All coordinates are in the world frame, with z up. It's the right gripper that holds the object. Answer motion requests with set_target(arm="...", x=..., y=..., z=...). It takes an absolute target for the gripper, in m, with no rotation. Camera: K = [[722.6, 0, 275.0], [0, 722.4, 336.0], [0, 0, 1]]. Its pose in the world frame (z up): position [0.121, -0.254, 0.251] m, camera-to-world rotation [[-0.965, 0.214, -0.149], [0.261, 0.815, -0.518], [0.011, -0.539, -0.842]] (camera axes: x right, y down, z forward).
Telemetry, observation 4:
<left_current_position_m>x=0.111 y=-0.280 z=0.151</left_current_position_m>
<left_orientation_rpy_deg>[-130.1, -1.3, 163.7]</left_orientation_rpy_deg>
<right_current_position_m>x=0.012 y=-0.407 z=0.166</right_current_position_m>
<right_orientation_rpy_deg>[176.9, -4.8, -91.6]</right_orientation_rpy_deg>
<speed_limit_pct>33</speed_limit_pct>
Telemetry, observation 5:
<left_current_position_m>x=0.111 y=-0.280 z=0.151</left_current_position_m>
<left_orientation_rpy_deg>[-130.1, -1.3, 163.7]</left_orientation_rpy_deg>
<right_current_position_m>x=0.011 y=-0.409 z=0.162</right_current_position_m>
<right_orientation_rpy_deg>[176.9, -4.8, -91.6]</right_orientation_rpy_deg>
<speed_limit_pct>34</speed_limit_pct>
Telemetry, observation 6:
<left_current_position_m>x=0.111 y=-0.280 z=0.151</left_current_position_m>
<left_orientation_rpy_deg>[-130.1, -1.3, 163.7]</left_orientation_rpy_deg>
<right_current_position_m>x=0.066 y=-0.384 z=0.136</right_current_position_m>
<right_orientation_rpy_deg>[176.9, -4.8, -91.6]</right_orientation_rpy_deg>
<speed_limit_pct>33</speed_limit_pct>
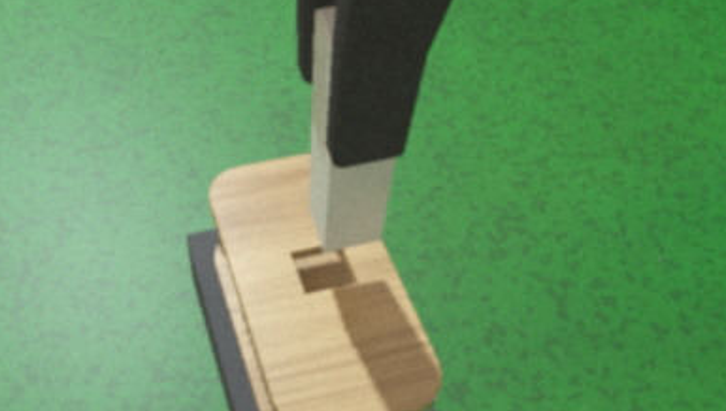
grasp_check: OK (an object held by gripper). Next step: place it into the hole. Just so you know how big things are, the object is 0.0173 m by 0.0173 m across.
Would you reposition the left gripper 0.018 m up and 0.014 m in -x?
set_target(arm="left", x=0.097, y=-0.280, z=0.169)
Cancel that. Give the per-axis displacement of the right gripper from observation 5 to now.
x=0.055 y=0.025 z=-0.026
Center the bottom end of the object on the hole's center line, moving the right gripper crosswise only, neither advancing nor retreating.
set_target(arm="right", x=0.071, y=-0.384, z=0.136)
